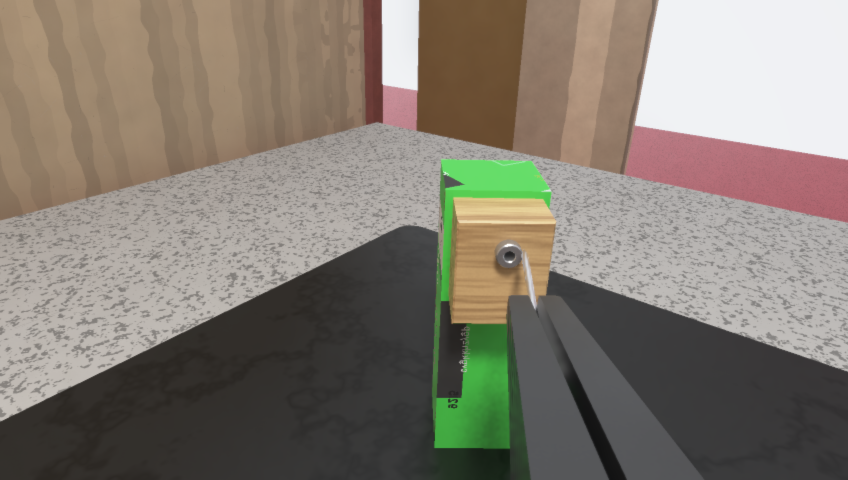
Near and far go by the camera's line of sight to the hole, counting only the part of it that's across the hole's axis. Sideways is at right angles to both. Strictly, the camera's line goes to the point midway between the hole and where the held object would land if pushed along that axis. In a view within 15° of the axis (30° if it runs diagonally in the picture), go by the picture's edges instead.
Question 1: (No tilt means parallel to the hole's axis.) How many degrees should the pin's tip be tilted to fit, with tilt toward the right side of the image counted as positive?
-8°

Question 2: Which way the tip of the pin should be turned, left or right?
It should be turned to the left.

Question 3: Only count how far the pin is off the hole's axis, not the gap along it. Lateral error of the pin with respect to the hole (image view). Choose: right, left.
Right

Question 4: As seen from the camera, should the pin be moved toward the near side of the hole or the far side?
far

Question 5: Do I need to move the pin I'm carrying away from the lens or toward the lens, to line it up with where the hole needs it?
I need to move it away from the lens.

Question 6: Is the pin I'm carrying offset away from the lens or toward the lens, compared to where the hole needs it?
It's offset toward the lens.

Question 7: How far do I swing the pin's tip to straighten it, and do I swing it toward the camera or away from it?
7°, away from the camera

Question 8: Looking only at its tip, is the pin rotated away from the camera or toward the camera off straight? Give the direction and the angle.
Toward the camera, 7°

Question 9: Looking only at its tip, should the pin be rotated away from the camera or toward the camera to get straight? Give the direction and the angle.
Away from the camera, 7°
